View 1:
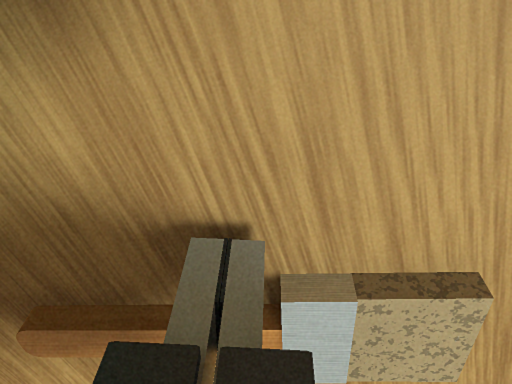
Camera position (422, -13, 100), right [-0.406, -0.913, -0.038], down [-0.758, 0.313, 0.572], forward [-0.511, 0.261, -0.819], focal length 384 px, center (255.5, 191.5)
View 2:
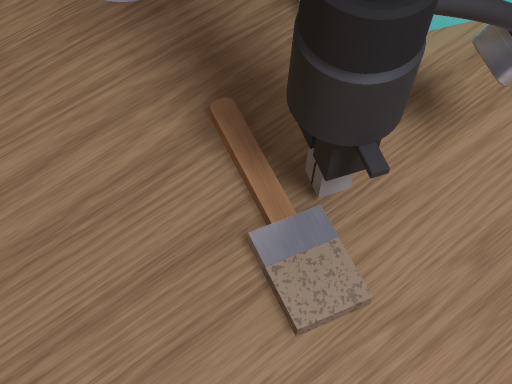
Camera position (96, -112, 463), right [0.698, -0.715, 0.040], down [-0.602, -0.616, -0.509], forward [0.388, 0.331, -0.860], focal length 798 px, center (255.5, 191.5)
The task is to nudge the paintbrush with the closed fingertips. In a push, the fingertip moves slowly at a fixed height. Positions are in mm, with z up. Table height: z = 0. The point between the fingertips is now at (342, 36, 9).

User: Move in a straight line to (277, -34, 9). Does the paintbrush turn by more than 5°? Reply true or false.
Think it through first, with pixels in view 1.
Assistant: The push goes from (228, 263) to (474, 329).
In view 1, it goes mostly right.
The center of mass is at (288, 331). Projected to the push's height, it's at (288, 337).
The push's line passes above the center of mass.
Pushing right, above the center of mass, turns it clockwise.
Answer: true

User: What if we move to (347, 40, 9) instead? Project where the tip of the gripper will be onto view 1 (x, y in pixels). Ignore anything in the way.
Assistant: (211, 256)

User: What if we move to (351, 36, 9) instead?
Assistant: (216, 245)
